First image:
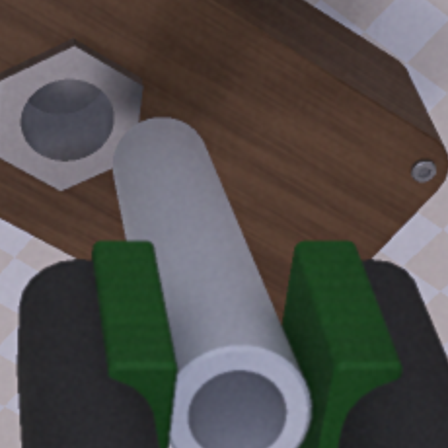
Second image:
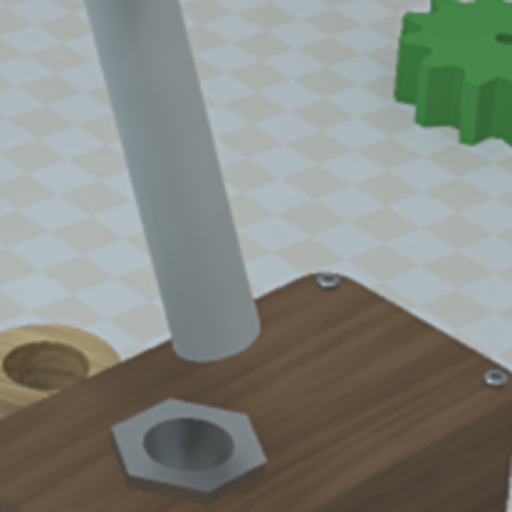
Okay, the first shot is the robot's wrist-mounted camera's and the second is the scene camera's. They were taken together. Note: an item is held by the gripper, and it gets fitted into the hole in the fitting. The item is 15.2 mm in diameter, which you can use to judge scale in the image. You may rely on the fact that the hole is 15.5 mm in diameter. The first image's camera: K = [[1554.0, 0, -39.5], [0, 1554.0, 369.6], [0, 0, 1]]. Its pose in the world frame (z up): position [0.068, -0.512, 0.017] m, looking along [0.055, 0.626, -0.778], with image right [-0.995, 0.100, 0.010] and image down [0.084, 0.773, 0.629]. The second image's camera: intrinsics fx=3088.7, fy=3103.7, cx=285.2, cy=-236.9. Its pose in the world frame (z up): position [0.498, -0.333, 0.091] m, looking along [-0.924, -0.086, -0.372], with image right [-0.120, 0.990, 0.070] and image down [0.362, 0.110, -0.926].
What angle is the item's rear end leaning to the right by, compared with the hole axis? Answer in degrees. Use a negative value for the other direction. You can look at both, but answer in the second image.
-16
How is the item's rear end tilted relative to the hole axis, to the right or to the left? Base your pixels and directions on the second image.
Left
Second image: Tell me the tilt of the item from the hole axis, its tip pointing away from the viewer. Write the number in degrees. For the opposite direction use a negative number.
-1
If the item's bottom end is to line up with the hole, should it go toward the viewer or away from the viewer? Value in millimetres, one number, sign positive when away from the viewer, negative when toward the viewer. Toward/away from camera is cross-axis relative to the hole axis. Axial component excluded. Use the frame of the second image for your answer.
-13.6
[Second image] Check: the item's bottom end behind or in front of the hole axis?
Behind
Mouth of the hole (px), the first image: (67, 120)
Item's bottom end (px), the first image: (160, 164)
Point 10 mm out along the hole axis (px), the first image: (71, 152)
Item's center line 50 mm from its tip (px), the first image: (192, 268)
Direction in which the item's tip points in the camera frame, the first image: [0.04, -0.39, 0.92]
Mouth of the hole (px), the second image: (188, 444)
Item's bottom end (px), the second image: (216, 336)
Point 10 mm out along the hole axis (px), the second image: (192, 393)
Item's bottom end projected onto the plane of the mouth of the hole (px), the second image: (212, 400)
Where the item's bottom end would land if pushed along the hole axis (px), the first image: (151, 123)
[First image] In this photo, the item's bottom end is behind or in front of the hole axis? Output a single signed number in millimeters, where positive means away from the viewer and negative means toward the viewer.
3.4
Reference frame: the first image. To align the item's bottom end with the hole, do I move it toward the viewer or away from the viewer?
Toward
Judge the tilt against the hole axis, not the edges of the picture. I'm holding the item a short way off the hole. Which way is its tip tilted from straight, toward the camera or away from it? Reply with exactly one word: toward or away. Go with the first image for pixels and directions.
away
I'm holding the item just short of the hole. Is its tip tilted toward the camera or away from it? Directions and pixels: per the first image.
Away from the camera.
